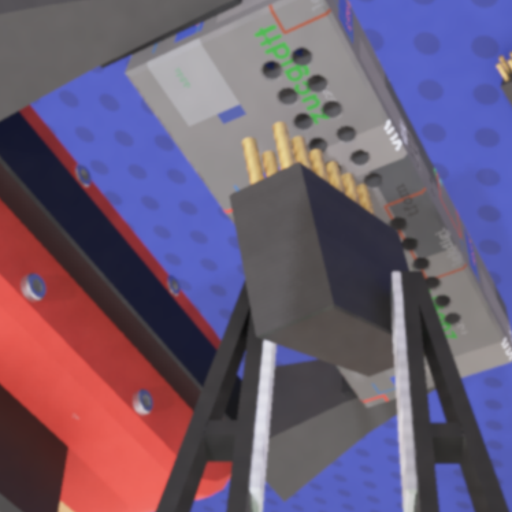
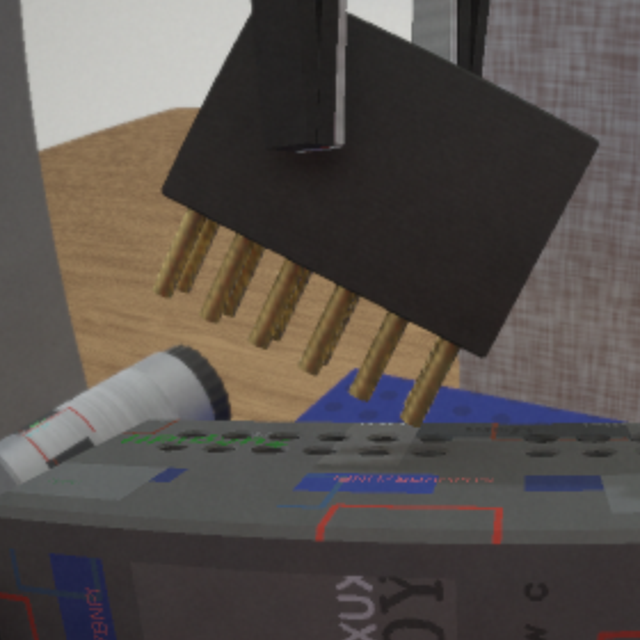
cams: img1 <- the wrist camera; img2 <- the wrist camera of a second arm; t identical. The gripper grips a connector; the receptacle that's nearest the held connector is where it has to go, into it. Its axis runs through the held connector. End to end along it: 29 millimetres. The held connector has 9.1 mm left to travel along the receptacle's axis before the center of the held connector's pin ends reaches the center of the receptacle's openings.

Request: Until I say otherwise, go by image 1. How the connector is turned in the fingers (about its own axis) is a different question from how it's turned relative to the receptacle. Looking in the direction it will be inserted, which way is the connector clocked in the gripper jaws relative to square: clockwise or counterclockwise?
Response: Counterclockwise
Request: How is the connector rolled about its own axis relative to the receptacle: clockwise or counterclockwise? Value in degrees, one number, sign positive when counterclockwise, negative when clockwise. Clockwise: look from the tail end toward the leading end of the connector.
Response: 5.0
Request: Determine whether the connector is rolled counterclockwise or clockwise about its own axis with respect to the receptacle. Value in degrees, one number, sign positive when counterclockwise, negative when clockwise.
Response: 5.0
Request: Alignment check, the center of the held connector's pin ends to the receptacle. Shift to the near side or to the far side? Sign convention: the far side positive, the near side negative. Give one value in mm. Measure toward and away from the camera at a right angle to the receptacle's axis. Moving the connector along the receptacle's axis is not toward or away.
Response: -1.0
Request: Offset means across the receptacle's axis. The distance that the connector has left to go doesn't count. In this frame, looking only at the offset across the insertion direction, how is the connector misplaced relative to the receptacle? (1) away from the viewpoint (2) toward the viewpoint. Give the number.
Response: 1
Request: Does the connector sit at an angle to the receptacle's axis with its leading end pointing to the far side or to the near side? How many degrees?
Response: near side, 24.3°
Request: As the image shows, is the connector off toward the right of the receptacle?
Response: No
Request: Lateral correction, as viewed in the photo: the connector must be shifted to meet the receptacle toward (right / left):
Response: Right
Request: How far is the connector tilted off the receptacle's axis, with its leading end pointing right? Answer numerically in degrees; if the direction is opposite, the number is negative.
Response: -14.2
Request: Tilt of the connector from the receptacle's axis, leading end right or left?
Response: left
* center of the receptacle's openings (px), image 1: [325, 128]
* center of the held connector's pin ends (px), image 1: [309, 166]
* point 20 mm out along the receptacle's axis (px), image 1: [322, 205]
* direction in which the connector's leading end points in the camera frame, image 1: [-0.22, -0.86, 0.45]
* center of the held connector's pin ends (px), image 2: [288, 352]
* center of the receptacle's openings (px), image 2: [302, 442]
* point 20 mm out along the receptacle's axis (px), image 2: [295, 232]
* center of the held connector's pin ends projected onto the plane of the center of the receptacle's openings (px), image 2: [293, 449]
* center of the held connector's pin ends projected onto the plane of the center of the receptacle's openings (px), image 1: [310, 133]
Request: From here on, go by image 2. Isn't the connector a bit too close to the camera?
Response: Yes
